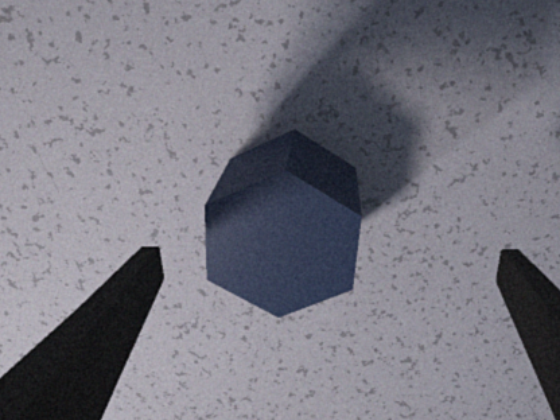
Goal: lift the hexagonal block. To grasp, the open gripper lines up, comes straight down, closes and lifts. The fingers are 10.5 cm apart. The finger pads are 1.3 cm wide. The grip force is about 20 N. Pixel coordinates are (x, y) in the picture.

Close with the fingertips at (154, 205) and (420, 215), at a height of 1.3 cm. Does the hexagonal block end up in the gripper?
Yes
